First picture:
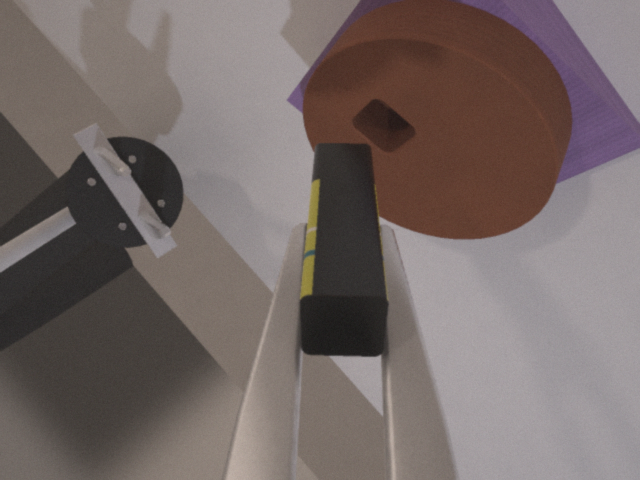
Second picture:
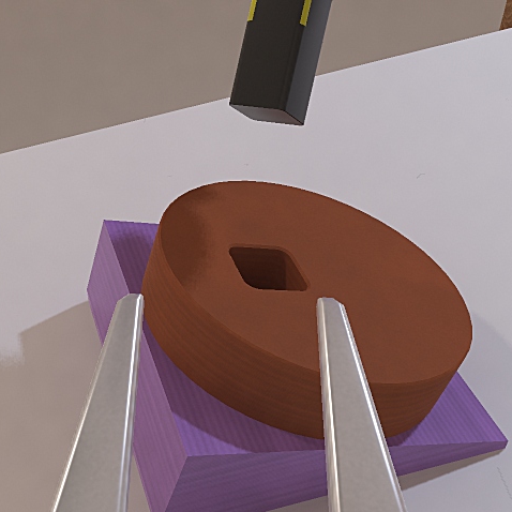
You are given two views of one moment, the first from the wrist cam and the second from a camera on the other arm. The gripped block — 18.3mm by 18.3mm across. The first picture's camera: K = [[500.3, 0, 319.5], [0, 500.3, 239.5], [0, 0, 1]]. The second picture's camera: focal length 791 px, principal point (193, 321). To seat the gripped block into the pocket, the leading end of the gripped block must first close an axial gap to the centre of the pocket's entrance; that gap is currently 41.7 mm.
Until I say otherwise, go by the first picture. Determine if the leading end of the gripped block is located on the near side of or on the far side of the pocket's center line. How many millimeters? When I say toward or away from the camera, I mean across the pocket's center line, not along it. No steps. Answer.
near side, 20.0 mm
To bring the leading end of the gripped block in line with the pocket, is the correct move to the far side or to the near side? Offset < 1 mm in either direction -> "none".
far side
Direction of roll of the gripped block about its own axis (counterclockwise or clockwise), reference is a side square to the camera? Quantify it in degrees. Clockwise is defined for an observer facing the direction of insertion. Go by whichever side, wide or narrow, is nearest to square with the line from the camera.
clockwise, 2°
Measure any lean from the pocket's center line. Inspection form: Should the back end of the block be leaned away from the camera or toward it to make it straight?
The back end should be leaned 30° away from the camera.
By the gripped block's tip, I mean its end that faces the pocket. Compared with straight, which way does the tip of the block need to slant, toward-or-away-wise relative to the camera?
Toward the camera
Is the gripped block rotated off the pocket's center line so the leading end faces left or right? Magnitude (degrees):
left, 15°
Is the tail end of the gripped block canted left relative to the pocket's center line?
no
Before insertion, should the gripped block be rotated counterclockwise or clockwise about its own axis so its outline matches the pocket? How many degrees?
clockwise, 35°
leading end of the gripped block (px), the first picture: (342, 168)
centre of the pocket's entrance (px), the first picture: (382, 128)
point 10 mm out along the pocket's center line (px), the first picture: (372, 144)
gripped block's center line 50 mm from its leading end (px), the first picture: (342, 262)
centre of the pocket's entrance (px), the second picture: (268, 266)
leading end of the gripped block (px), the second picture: (266, 115)
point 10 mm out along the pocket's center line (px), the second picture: (279, 240)
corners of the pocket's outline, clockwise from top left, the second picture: (226, 244), (286, 248), (312, 290), (248, 287)
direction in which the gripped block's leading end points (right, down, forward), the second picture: [-0.22, 0.97, 0.07]
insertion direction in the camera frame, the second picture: [-0.27, 0.76, 0.60]
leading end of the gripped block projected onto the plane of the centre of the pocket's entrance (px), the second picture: (225, 231)
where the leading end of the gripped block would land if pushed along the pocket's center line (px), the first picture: (391, 90)
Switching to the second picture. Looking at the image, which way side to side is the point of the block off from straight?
Right
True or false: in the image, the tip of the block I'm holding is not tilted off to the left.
True
